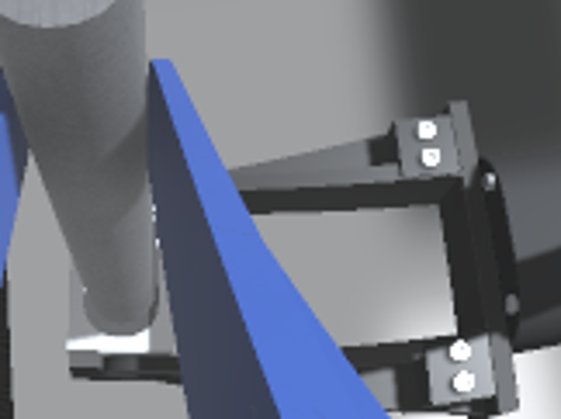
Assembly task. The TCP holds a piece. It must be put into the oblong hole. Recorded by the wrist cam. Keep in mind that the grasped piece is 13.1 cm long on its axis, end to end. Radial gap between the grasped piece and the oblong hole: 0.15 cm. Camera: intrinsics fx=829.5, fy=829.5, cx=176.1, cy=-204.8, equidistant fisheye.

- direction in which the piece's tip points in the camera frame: [-0.01, 0.73, 0.68]
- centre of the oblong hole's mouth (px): [121, 266]
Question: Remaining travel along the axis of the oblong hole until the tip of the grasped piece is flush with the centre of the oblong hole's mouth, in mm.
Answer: Hard to tell from nearly end-on: probably 2 to 24 mm. A side view would settle it.
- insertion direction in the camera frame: [-0.10, 0.73, 0.67]
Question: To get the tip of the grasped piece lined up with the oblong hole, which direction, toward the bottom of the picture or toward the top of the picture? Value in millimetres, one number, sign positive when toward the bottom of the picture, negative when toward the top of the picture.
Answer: 0
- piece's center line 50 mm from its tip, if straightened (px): [134, 180]
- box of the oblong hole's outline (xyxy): [83, 198, 158, 337]
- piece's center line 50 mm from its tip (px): [108, 180]
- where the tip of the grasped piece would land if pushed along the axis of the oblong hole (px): [119, 266]
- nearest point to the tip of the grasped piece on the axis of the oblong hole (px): [123, 254]
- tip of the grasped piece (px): [121, 254]
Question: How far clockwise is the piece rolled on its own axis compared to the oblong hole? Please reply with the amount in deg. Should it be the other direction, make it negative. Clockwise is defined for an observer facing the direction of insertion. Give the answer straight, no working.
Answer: 0.0
